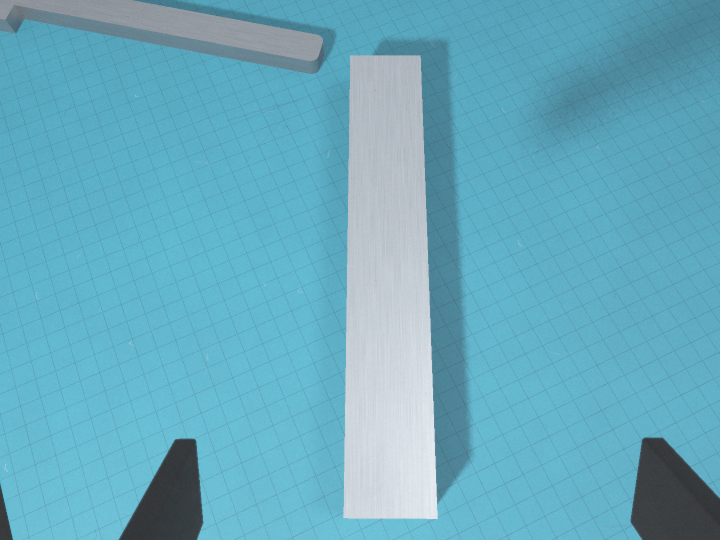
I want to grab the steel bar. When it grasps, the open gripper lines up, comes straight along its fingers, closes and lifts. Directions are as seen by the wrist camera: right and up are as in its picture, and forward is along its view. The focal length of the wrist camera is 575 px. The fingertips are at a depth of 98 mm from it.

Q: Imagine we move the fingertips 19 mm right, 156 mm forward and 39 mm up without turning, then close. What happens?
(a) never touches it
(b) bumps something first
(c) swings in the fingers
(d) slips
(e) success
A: e
